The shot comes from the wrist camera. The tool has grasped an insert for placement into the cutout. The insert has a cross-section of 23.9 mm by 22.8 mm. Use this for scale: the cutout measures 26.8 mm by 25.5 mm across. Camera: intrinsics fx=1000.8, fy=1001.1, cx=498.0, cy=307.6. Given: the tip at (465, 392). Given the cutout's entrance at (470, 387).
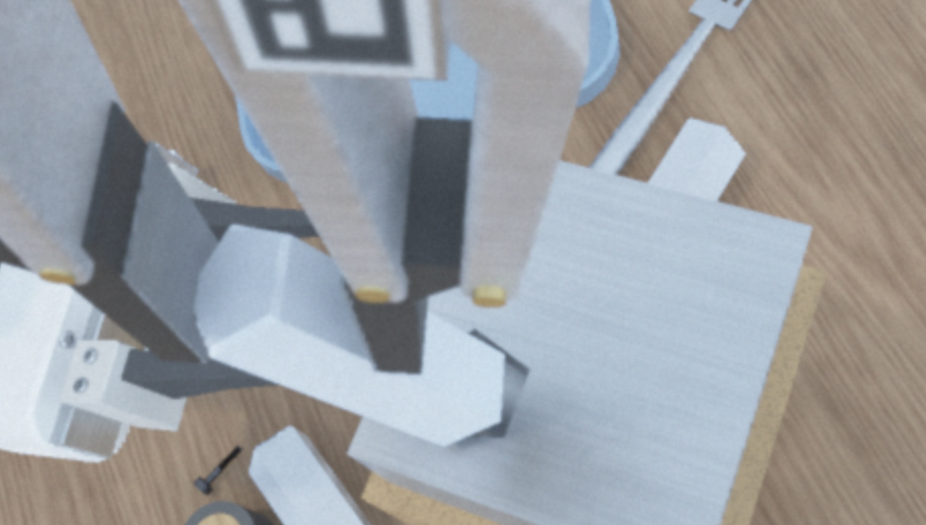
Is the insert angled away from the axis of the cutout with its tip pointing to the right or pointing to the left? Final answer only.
Right
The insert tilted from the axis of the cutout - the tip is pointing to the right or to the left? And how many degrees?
21 deg right
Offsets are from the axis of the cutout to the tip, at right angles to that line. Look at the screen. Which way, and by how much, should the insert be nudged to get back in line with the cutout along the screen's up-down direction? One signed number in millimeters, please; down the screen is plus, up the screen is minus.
-2.6 mm
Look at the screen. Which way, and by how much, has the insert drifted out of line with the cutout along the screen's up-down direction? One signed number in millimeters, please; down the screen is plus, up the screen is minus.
+2.6 mm
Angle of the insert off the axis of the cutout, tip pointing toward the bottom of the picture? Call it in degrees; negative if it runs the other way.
2
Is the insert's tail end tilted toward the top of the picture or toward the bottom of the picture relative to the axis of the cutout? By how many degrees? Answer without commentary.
2 deg up
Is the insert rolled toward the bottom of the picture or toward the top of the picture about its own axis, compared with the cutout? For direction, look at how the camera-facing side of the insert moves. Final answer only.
Up
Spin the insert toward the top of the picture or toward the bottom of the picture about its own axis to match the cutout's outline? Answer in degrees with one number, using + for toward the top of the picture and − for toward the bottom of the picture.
-18
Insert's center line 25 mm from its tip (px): (397, 361)
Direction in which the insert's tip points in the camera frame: [0.52, 0.32, 0.79]
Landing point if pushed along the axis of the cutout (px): (469, 398)
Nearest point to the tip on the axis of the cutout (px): (466, 381)
